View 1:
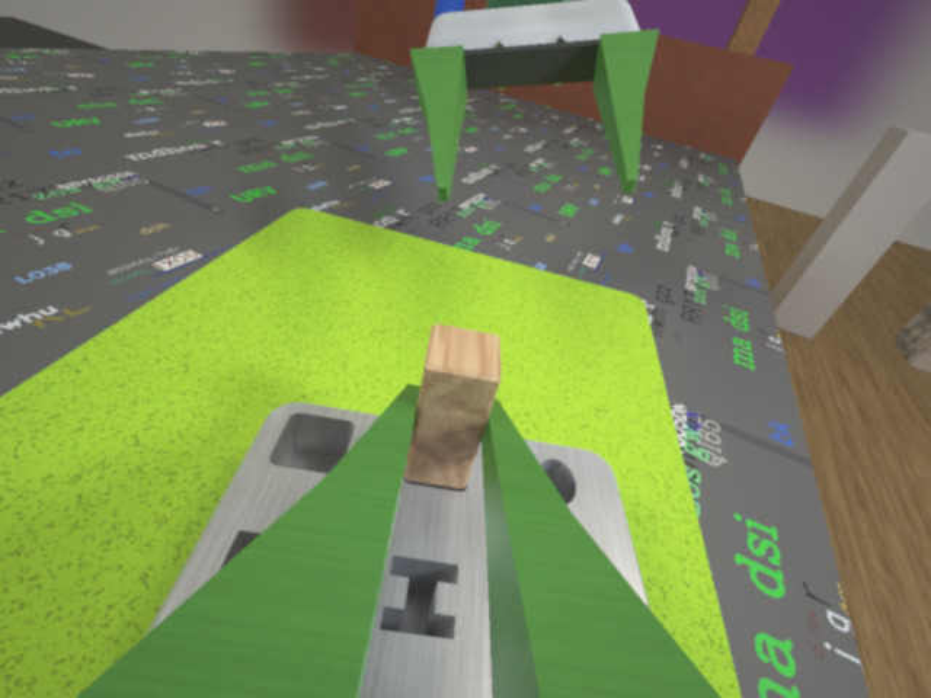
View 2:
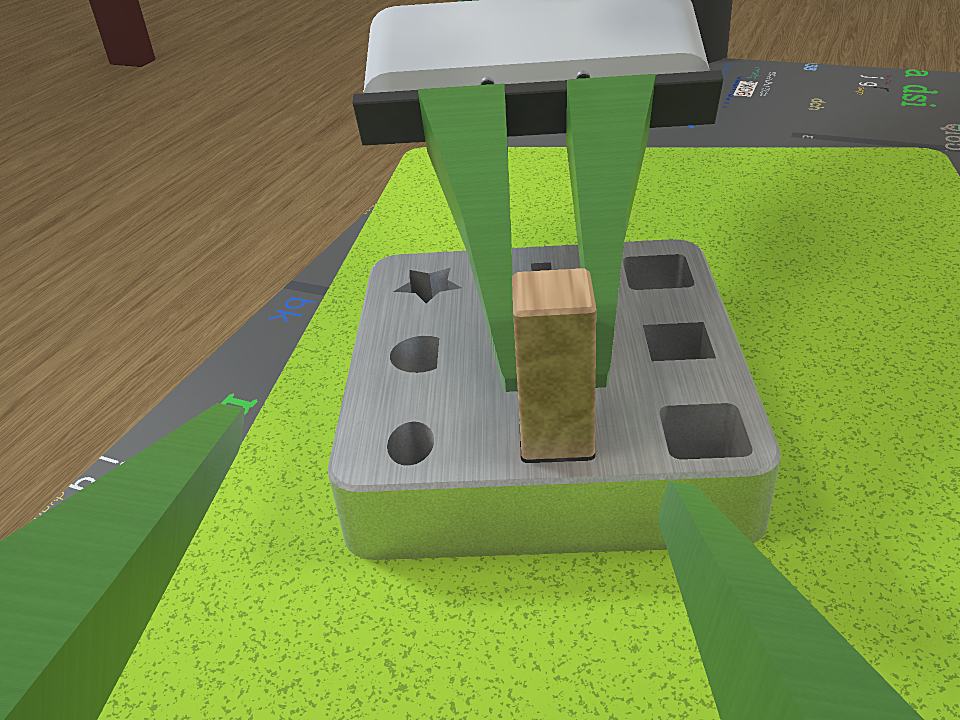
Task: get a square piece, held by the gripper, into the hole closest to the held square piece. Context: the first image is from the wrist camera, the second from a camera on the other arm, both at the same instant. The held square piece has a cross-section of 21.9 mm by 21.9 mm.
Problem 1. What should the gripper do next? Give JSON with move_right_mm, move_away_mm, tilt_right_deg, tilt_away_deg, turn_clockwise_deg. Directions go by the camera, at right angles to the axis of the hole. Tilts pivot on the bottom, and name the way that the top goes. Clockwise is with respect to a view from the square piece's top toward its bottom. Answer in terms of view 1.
{"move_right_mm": 0.1, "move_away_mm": -0.1, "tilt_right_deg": 0, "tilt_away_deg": 0, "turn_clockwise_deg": 0}
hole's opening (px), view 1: [437, 461]
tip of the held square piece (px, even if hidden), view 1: [437, 461]
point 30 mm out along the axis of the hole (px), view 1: [451, 405]
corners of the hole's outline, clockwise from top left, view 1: [412, 433], [469, 442], [466, 492], [402, 482]
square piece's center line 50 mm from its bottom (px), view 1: [462, 358]
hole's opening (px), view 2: [556, 436]
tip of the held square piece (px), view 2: [556, 436]
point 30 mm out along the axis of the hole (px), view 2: [554, 359]
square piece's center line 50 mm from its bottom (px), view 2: [552, 300]
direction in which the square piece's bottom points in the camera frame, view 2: [0.08, 0.80, 0.60]
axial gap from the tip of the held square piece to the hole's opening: 0 mm
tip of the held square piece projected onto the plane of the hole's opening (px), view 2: [556, 436]
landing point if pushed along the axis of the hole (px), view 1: [437, 461]
